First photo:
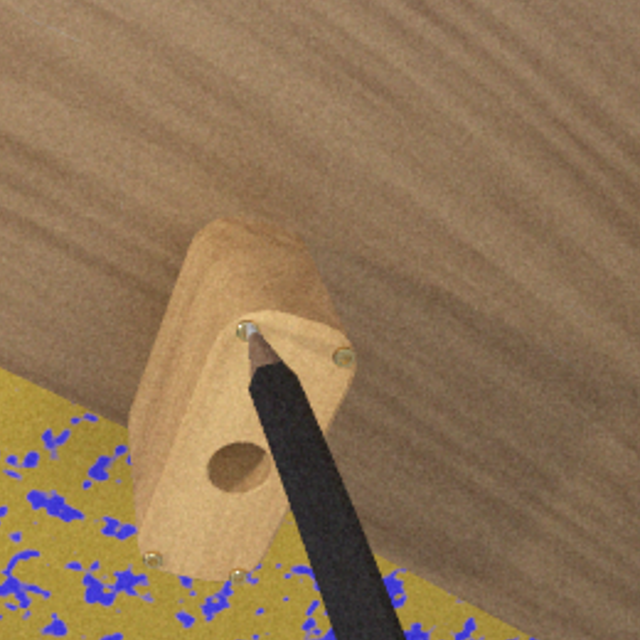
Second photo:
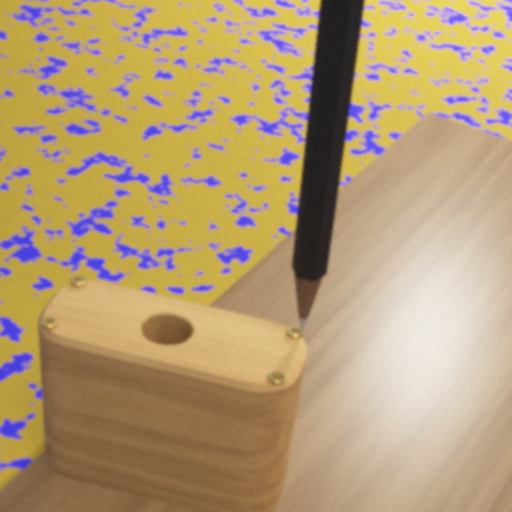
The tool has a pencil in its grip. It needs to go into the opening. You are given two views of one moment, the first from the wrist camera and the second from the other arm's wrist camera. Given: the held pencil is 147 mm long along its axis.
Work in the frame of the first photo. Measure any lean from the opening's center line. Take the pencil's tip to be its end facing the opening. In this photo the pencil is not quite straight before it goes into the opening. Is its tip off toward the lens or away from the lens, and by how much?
Toward the lens, 4°

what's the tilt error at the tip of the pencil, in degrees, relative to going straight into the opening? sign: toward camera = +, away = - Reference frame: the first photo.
+4°

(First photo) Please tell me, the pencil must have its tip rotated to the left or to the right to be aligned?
To the right.

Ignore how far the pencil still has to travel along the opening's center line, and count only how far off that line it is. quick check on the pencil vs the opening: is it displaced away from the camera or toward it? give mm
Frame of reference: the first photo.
toward the camera, 38.8 mm

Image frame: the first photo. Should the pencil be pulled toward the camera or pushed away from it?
pushed

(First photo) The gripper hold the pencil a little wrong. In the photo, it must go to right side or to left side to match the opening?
Left side

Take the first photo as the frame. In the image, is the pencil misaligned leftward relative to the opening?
No

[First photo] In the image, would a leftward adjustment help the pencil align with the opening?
Yes
